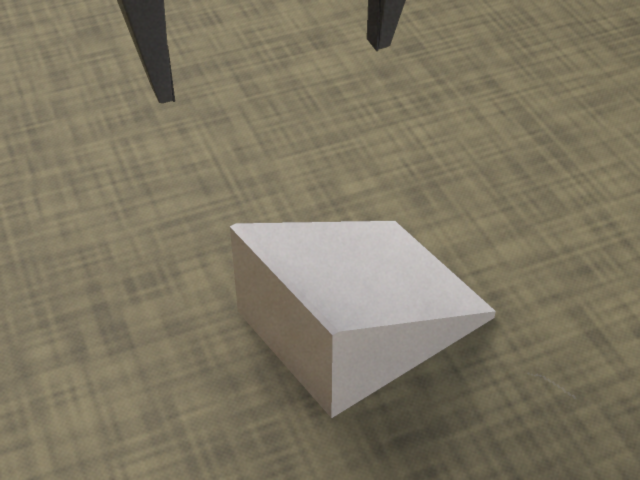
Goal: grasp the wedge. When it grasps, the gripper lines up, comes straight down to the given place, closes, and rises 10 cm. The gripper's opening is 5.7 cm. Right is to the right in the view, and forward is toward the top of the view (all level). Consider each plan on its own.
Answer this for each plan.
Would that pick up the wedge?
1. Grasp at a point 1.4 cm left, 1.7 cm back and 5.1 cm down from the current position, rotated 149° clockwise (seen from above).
No.
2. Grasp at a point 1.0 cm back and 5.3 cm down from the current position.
No.
